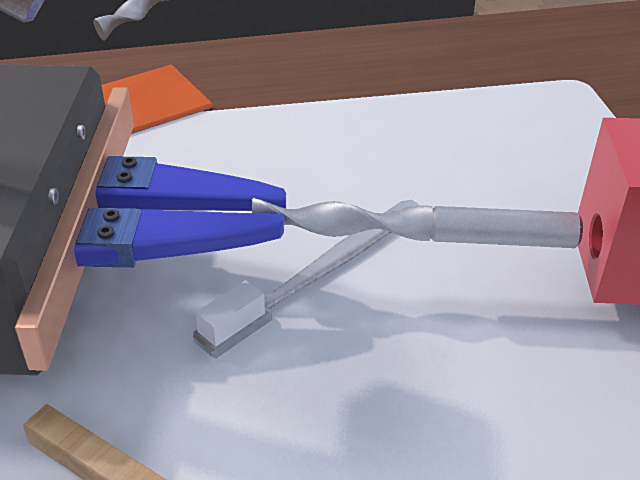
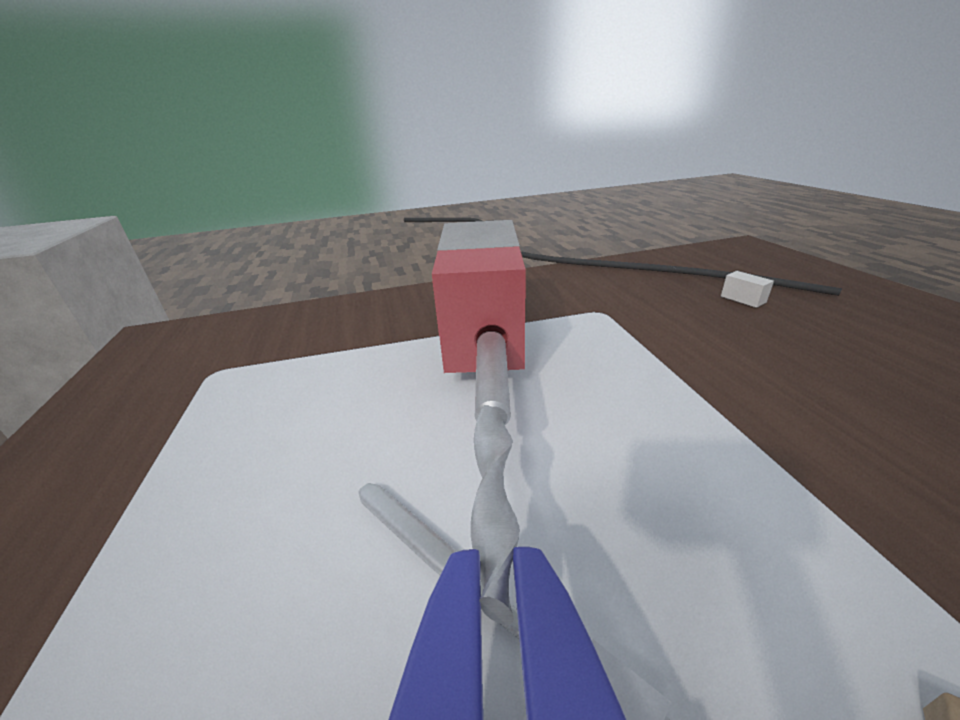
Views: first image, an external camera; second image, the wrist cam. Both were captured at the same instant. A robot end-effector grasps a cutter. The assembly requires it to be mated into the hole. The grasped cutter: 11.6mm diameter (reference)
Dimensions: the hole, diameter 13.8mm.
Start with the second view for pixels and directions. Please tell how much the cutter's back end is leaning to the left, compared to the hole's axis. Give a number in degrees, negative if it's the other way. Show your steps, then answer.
Leading end at [491, 342]
50 mm back along its center line: [492, 423]
If it were straight, that would be at [495, 423]
The difference has a component of 2.9 px to the left
At about 3.23 px/mm, that's 2.9 / 3.23 = 0.9 mm
Its back end leans asin(0.9 / 50) = 1° that way, so its leading end points to the right
=> +1

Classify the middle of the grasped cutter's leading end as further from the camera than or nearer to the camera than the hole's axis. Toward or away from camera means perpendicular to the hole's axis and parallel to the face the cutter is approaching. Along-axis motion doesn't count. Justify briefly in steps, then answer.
The second view: leading end at [491, 342], hole at [491, 340]
The first view: leading end at [579, 230], hole at [595, 236]
Let g be the gap along the axis, d the offset away from the second view's camera, and s the offset to the right in the second view
s ≈ -0.3 mm
In the second view it looks 1.1 mm out along the axis: 0.5 g + 0.87 d = 1.1
In the first view it looks 5.1 mm out along the axis: 0.96 g + 0.18 d - 0.22 s = 5.1
Solving: g = 5.6 mm, d = -2.0 mm
=> nearer
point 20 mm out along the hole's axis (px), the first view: [533, 234]
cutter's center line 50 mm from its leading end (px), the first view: [422, 223]
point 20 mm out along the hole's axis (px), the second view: [493, 365]
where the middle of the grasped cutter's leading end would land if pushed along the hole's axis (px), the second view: [490, 336]
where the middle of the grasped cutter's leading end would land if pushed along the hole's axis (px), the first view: [596, 231]
